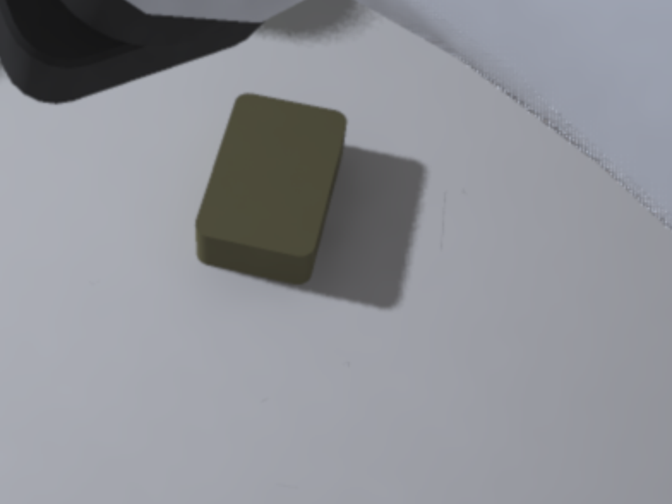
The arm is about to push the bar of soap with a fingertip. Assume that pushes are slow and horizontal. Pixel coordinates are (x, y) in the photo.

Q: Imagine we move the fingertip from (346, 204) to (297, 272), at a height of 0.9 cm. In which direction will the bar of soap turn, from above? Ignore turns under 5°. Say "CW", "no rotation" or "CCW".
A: CW
